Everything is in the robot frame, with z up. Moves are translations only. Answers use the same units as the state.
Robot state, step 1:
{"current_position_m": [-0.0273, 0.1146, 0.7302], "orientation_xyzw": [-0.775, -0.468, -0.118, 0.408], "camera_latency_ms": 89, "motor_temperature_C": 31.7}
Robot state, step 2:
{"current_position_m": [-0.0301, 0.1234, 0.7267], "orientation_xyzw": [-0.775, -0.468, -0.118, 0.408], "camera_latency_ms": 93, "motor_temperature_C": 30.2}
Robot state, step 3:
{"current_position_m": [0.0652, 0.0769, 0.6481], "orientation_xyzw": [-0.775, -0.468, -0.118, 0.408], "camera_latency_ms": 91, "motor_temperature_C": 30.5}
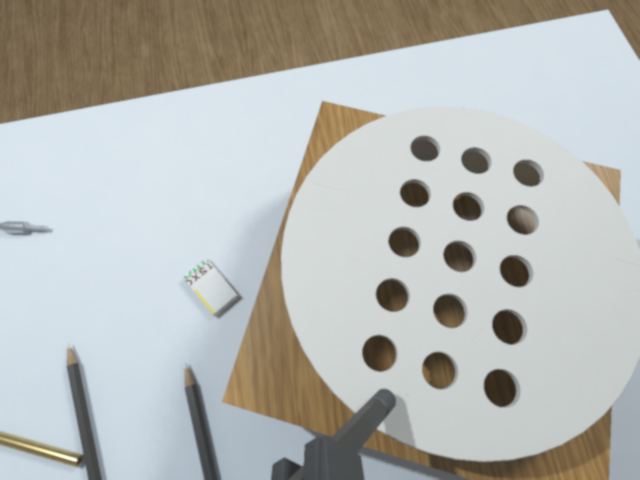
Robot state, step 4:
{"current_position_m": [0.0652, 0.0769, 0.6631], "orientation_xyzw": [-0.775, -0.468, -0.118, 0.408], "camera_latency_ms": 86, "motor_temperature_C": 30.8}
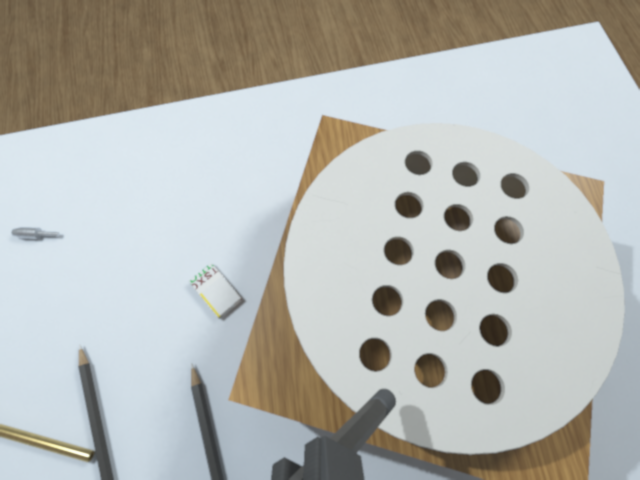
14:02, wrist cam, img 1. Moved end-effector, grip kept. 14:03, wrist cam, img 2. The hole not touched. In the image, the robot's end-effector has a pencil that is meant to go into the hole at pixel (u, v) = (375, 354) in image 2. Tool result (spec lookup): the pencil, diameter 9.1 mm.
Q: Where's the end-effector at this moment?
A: [0.0652, 0.0769, 0.6631]
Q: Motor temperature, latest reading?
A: 30.8 C
